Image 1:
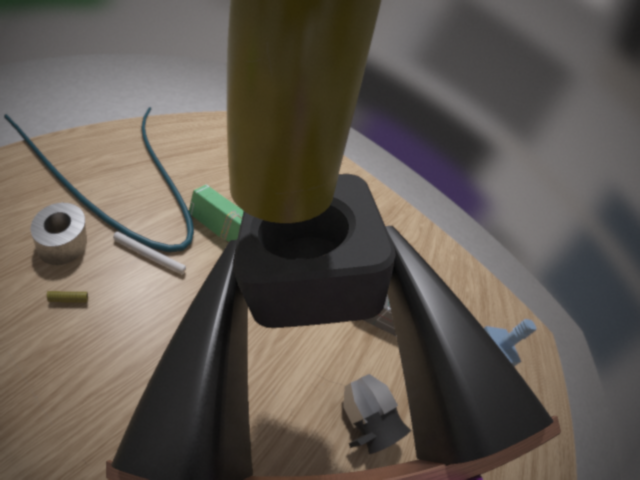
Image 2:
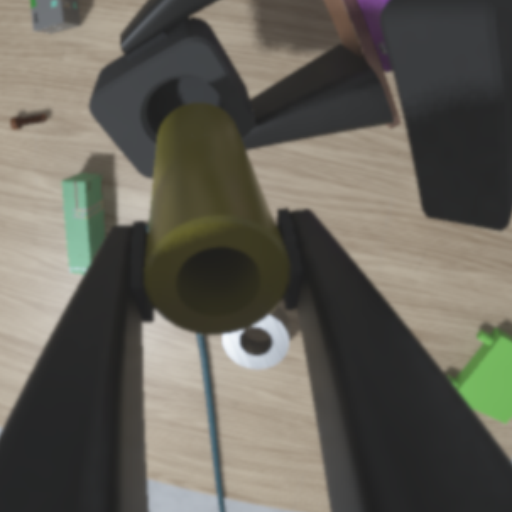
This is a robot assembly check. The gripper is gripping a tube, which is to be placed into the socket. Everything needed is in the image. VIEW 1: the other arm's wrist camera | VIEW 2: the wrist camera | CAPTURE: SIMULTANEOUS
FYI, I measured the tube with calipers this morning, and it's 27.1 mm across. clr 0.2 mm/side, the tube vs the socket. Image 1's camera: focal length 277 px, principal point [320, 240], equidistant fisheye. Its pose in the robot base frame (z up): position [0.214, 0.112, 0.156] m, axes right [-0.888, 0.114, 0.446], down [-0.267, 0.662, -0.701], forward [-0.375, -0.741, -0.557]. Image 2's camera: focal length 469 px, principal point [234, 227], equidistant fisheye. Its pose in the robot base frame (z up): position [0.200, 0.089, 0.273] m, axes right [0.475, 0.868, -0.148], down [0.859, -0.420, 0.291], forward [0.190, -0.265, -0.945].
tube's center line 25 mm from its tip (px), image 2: [202, 171]
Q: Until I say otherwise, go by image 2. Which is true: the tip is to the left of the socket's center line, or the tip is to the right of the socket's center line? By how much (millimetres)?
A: right, 4.0 mm
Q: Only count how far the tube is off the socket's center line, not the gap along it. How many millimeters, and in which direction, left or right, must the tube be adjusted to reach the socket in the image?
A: 4.0 mm, left
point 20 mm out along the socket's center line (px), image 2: [186, 146]
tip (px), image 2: [198, 142]
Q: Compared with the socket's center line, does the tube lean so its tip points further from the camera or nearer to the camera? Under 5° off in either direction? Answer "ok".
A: further
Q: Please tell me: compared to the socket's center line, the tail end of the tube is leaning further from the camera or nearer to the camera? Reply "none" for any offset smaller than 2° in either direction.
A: nearer
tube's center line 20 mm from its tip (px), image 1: [289, 114]
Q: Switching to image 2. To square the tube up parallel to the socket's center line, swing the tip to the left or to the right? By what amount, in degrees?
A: right, 1°
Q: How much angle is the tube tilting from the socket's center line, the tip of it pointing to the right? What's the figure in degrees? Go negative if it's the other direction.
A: -1
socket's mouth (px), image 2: [185, 115]
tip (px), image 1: [282, 185]
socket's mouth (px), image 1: [302, 221]
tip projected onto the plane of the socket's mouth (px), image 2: [196, 121]
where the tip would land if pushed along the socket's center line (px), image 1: [288, 227]
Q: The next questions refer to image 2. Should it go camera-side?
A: Yes.
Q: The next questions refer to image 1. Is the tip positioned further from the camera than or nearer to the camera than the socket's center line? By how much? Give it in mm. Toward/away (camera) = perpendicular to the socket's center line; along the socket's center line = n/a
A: nearer, 2.1 mm
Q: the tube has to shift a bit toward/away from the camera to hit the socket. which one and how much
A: away, 2.1 mm
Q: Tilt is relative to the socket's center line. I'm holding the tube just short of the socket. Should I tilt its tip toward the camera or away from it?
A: Toward the camera.
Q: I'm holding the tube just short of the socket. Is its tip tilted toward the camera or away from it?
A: Away from the camera.
